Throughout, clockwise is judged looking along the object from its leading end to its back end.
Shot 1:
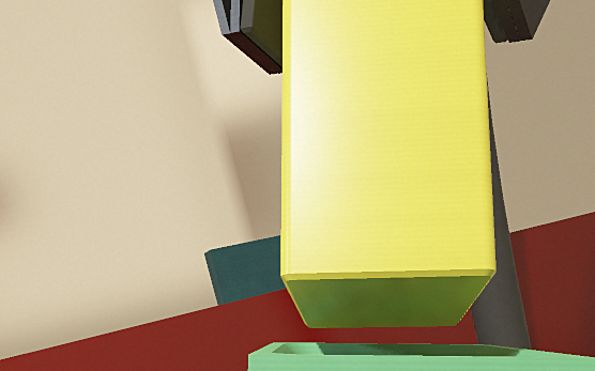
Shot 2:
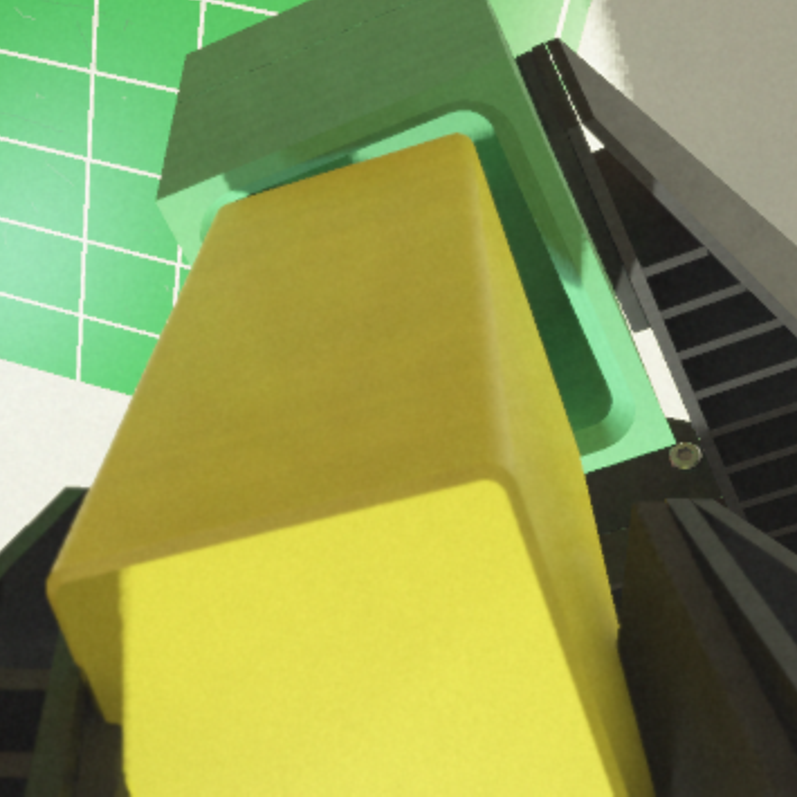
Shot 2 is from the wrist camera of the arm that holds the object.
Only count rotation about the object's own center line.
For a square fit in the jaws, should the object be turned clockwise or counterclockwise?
Counterclockwise
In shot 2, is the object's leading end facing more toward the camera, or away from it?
Away
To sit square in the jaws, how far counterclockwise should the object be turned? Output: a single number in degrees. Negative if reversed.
21
